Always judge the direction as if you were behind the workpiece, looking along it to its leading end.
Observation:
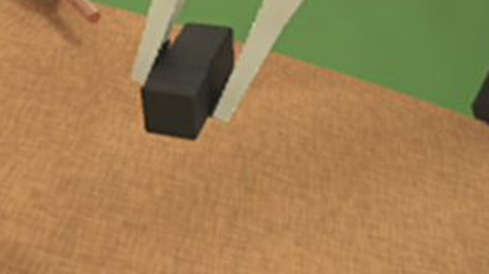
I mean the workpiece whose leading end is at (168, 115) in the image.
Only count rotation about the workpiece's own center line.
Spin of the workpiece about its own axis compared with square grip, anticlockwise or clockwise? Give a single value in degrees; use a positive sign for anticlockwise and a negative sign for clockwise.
-22
